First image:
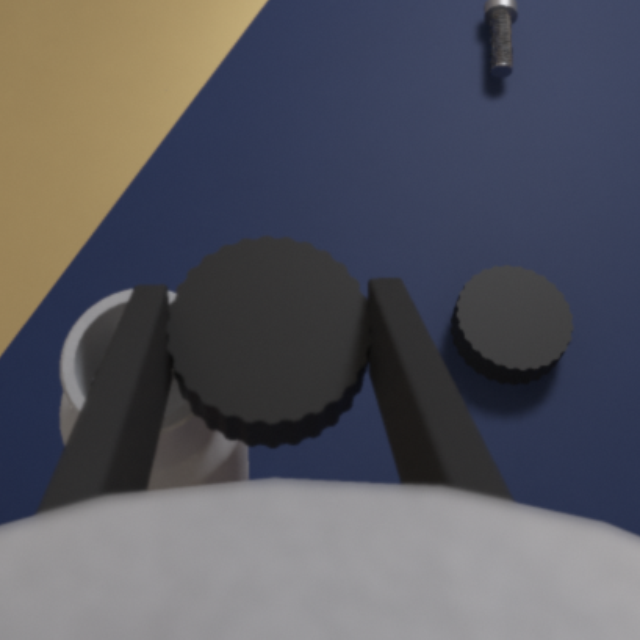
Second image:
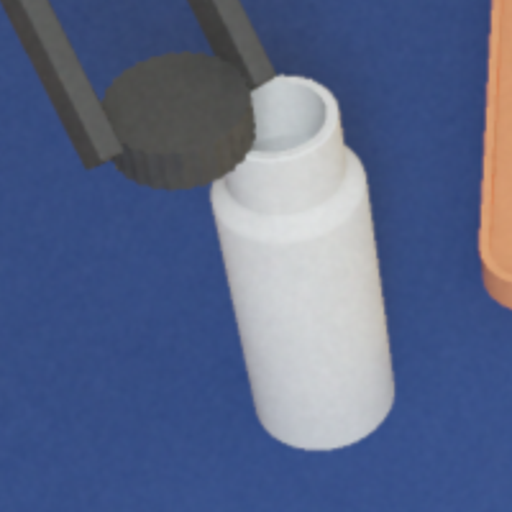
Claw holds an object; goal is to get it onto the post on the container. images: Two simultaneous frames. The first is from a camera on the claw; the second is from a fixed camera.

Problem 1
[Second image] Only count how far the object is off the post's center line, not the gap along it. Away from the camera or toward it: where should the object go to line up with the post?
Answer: Away from it
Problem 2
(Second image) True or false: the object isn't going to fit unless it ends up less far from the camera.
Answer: False
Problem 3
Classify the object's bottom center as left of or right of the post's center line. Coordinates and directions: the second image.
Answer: Left
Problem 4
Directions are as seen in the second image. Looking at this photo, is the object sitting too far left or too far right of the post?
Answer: It's sitting too far left.
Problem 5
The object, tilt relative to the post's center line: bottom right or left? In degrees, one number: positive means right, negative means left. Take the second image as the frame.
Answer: -1.3
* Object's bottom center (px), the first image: (269, 352)
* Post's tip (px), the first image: (140, 358)
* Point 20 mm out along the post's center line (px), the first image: (127, 308)
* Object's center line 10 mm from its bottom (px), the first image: (269, 327)
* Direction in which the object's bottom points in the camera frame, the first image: [0.02, 0.56, 0.83]
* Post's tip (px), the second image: (276, 116)
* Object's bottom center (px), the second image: (182, 138)
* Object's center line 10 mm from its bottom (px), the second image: (176, 106)
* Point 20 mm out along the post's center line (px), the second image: (265, 53)
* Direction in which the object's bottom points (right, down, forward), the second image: [0.06, 0.71, 0.70]
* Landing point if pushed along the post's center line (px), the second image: (185, 155)
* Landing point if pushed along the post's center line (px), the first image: (269, 366)
